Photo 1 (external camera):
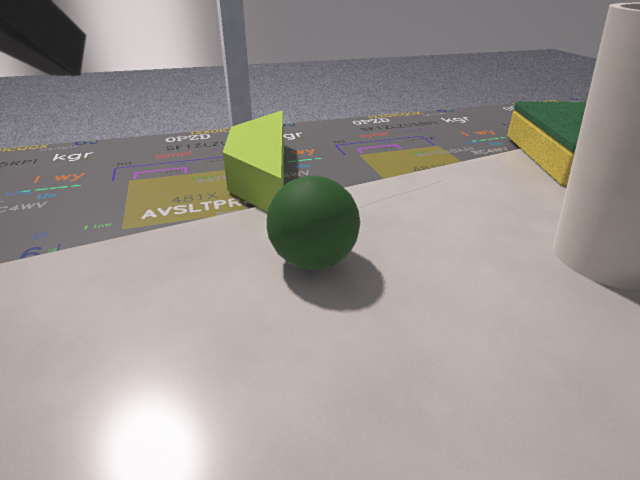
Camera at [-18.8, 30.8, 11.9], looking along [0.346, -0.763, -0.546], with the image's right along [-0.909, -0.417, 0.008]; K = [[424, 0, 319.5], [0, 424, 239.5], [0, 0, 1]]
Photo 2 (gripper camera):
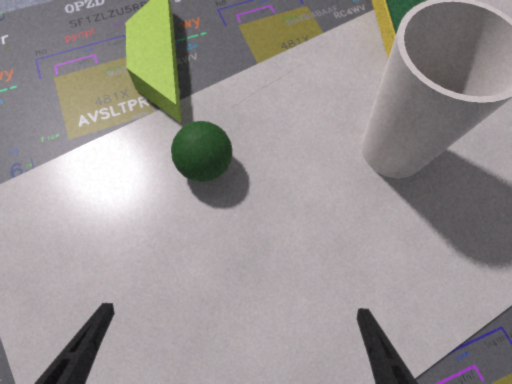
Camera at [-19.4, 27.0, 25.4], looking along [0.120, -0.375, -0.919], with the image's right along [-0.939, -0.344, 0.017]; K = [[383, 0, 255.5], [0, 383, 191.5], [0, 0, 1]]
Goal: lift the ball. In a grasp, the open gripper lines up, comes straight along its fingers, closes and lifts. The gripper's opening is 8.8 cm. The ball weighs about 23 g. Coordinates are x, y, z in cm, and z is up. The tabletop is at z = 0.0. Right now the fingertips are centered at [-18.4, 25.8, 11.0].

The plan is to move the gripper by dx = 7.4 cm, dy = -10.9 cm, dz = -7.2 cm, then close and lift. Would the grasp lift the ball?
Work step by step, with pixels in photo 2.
Open fingertips: [128, 120] and [260, 123]
Their height above the table: 3.8 cm
Way in: clear.
The fingers overlap it by 0.8 cm from their tips.
They meet a corner or a slope.
That's too steep for friction to hold.
Answer: No

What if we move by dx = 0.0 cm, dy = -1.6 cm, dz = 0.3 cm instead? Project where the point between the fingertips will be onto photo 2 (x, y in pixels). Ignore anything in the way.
[251, 268]

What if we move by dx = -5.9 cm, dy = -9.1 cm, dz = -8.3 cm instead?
[378, 218]

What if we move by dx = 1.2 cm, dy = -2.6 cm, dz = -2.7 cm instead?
[234, 252]

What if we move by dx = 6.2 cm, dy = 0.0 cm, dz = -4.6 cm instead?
[121, 275]

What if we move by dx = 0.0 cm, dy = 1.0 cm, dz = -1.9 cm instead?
[228, 339]

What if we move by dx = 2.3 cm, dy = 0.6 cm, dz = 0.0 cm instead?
[172, 303]

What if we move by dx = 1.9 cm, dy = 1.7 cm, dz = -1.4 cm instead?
[175, 339]

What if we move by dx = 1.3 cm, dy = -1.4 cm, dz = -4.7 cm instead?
[224, 283]
